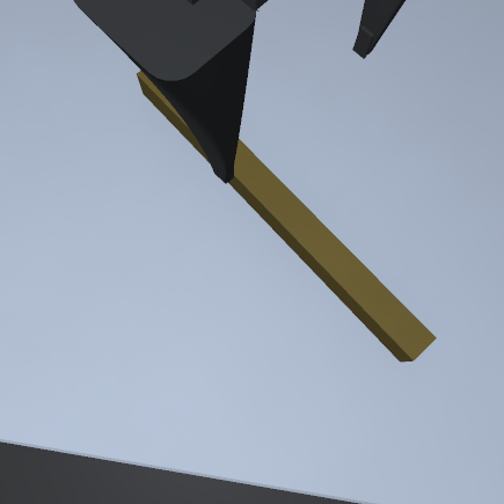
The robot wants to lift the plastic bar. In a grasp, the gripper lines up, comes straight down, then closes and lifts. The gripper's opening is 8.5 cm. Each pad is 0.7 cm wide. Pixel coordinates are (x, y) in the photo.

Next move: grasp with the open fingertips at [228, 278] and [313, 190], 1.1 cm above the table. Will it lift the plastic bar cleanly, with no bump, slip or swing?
Yes.
